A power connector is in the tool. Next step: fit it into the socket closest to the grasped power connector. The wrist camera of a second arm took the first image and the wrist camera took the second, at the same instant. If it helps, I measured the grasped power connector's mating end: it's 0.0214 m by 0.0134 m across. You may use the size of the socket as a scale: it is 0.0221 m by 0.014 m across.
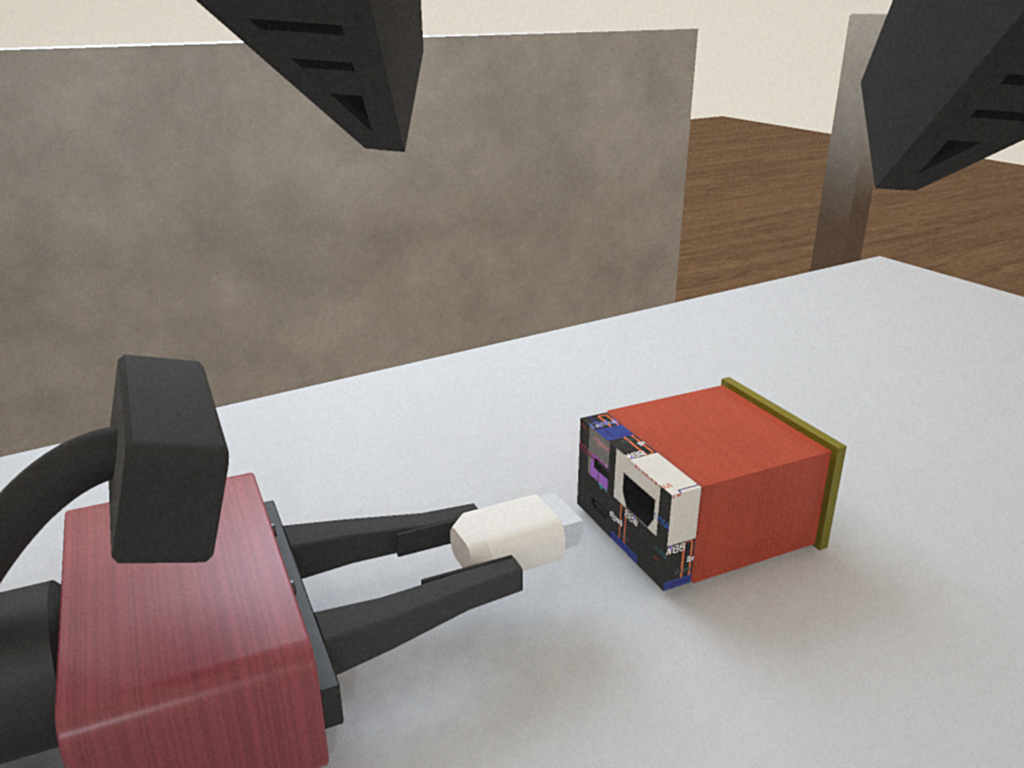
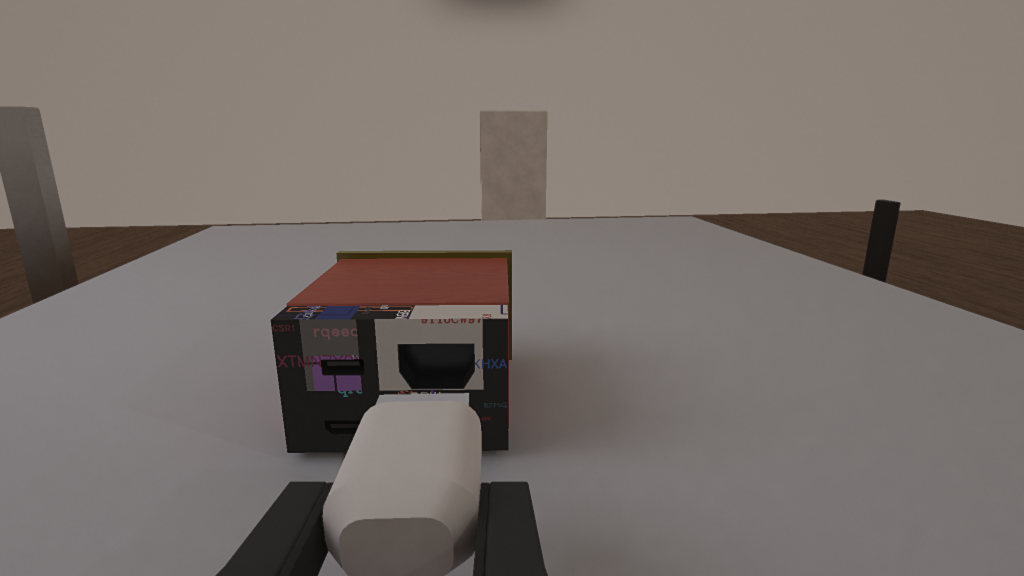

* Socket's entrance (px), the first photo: (637, 501)
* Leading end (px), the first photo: (568, 520)
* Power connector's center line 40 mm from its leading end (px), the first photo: (472, 547)
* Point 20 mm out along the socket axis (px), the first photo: (594, 513)
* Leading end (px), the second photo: (425, 418)
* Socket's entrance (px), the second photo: (436, 366)
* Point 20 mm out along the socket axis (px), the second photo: (428, 397)
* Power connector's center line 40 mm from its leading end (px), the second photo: (400, 531)
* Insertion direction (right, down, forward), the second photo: [-0.02, -0.28, 0.96]
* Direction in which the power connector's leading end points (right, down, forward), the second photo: [-0.04, -0.27, 0.96]
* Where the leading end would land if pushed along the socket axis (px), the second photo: (439, 364)
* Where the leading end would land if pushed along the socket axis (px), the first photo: (639, 501)

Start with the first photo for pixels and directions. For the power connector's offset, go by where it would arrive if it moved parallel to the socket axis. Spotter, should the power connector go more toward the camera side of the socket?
No

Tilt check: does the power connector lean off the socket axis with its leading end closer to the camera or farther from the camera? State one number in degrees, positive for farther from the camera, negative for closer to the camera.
+1

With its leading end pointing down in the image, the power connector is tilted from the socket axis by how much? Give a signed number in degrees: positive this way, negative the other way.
0

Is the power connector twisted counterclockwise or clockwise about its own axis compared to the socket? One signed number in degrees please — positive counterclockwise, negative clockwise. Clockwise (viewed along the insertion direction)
0

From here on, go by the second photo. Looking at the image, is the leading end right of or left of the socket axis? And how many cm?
Right, 0.1 cm

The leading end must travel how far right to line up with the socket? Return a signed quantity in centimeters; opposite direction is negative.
-0.1
